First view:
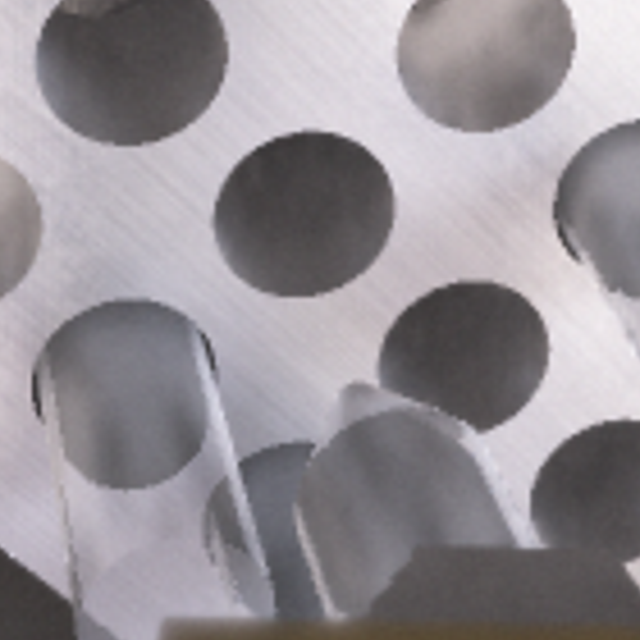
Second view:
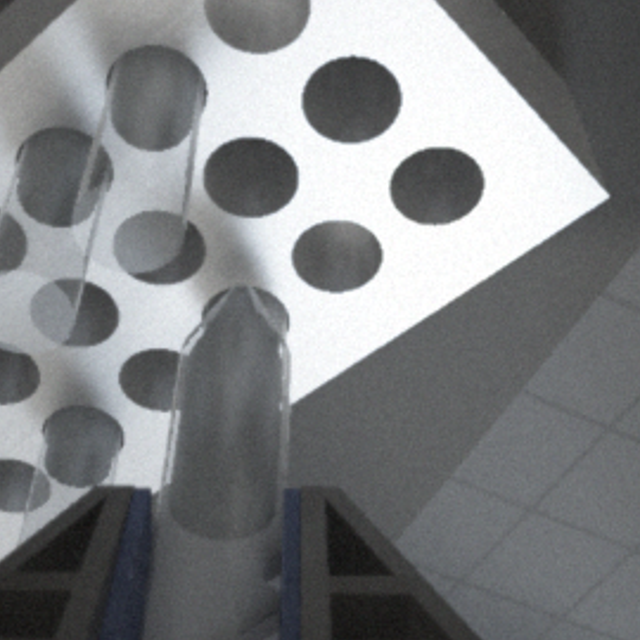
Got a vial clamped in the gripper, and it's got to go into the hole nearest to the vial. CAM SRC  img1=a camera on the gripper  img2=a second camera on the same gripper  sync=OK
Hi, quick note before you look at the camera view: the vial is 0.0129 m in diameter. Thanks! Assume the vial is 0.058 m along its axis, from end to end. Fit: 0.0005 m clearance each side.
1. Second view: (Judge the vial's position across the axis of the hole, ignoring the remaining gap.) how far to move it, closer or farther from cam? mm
farther, 1 mm

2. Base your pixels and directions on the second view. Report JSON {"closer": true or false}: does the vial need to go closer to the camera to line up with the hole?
{"closer": false}

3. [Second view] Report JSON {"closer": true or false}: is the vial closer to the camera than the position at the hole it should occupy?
{"closer": true}

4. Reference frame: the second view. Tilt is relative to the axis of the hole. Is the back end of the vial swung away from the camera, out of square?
Yes
